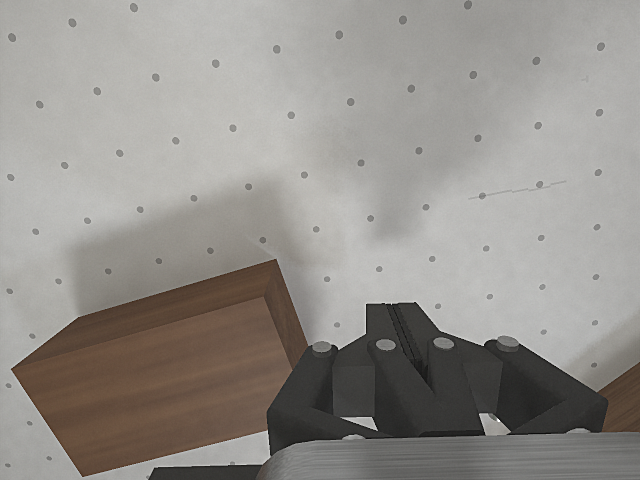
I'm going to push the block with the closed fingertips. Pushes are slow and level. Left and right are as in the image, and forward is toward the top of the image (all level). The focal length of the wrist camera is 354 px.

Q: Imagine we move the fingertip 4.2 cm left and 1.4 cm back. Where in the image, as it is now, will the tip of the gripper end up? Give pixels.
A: (260, 361)

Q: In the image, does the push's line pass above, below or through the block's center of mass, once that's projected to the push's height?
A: Through it

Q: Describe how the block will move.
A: It slides along with almost no turn.
